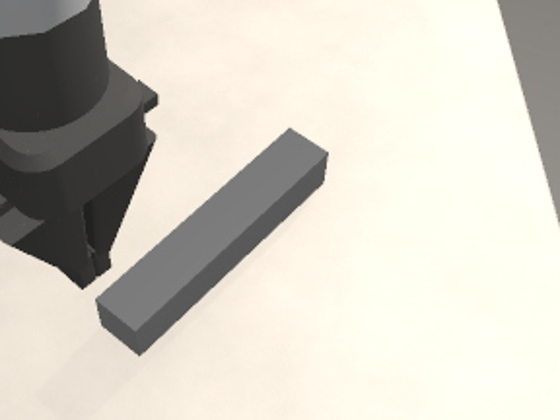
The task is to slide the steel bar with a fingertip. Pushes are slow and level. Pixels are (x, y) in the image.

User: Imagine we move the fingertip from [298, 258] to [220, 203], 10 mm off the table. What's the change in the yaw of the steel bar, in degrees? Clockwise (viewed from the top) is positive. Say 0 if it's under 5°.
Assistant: -29
